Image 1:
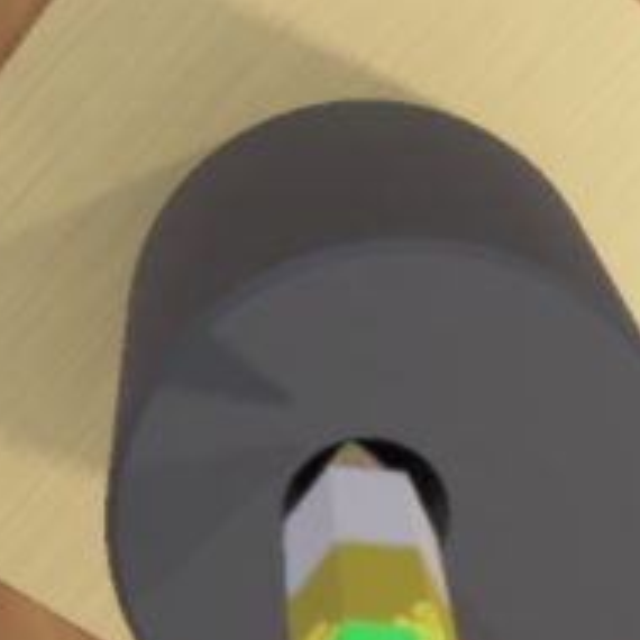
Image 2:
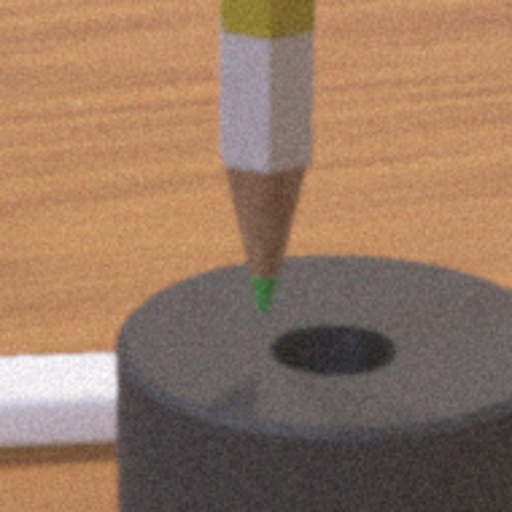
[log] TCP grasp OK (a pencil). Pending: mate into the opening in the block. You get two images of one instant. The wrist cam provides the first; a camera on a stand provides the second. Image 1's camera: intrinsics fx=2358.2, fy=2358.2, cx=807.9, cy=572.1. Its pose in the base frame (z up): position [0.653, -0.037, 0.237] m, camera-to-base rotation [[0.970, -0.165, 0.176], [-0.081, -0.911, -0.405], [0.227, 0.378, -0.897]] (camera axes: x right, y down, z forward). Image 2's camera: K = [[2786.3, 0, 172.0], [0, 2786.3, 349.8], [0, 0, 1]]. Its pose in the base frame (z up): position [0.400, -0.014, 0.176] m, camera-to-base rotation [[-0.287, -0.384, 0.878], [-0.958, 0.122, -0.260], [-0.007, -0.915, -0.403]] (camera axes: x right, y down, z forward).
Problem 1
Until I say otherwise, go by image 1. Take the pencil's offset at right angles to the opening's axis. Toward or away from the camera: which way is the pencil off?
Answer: Toward the camera

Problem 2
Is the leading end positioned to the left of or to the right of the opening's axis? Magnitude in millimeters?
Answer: left, 0.4 mm

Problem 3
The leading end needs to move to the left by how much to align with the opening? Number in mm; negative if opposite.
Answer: -0.4
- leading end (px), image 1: [350, 448]
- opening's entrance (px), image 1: [366, 516]
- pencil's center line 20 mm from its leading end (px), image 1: [362, 545]
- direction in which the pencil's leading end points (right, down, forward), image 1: [-0.22, -0.38, 0.90]
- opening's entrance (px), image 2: [333, 349]
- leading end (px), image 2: [264, 310]
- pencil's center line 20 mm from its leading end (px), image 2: [265, 128]
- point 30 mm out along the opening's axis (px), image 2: [338, 77]
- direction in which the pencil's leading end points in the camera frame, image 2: [0.00, 0.91, 0.41]
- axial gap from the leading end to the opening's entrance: 5.6 mm
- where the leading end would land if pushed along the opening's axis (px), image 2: [263, 360]
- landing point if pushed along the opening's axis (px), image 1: [346, 425]

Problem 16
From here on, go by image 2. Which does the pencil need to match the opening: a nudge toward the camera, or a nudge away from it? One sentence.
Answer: It needs a nudge away from the camera.
